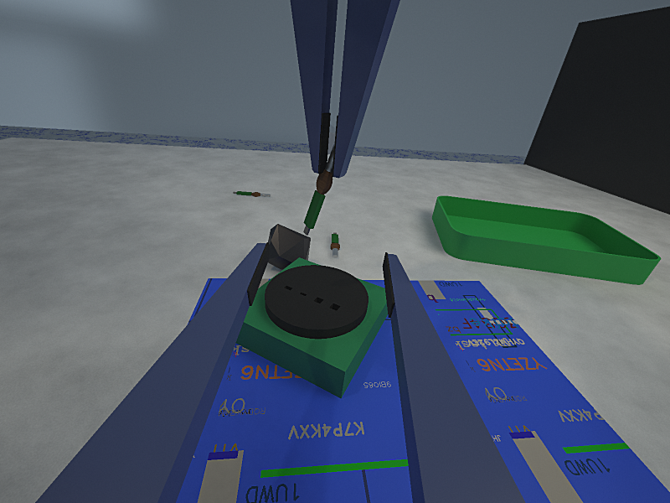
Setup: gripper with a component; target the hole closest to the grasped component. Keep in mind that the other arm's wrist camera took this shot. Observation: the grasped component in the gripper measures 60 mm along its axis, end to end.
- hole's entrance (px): (303, 294)
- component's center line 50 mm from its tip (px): (331, 162)
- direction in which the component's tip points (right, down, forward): [-0.36, 0.86, 0.38]
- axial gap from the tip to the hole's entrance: 49 mm
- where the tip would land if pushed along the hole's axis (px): (303, 292)
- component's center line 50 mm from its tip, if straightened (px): (308, 158)
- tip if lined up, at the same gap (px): (305, 235)

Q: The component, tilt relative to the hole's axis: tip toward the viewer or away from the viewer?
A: toward

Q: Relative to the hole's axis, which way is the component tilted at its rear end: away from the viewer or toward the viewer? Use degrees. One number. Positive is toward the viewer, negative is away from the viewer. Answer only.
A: -4

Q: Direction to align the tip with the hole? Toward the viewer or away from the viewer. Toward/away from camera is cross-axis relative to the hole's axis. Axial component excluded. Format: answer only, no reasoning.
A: toward

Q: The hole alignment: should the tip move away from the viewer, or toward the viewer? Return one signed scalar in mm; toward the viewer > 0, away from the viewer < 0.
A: 2

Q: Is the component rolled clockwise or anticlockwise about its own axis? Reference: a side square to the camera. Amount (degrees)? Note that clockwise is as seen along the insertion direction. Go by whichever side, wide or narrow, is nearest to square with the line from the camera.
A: Unclear from this view: probably between 19° anticlockwise and 81° anticlockwise. A closer look or another angle would help.

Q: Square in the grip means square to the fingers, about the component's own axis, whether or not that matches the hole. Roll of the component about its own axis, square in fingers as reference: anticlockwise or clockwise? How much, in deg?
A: Hard to tell from this view: probably between 39° clockwise and 23° anticlockwise. I'd look again from closer, or from another side.

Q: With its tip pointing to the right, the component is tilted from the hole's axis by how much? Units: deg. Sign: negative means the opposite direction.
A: -16

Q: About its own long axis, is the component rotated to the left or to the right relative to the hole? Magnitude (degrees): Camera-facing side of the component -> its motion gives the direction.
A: Hard to tell from this view: somewhere between 75° left and 13° left. I'd look again from closer, or from another side.
